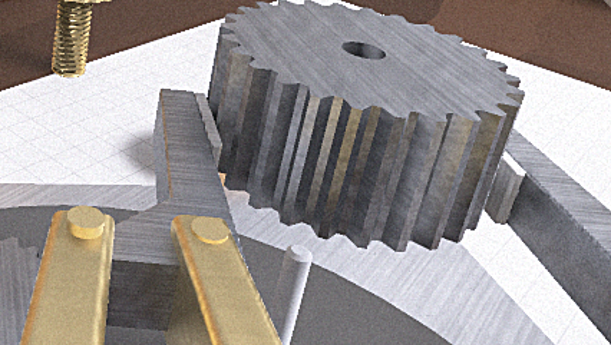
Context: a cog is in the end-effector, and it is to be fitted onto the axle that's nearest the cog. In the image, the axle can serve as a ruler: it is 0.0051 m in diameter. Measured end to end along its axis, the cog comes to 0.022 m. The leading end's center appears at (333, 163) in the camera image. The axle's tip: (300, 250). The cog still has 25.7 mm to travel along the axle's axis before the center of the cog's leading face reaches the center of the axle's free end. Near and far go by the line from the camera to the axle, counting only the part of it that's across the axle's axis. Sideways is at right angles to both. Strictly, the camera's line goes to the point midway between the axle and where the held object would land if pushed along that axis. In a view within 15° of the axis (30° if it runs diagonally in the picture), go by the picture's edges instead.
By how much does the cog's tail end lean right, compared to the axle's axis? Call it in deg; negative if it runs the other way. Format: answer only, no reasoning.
0
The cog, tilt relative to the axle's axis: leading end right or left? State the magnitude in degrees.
0 degrees
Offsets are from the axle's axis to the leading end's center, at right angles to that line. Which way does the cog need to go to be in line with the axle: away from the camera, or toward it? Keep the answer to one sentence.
It needs to go away from the camera.
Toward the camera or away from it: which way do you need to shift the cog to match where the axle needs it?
Away
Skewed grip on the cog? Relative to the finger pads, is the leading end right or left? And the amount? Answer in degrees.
0 degrees
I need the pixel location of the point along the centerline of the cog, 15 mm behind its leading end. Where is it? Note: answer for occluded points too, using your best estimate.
(353, 86)
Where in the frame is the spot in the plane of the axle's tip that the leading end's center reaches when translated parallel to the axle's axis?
(302, 281)
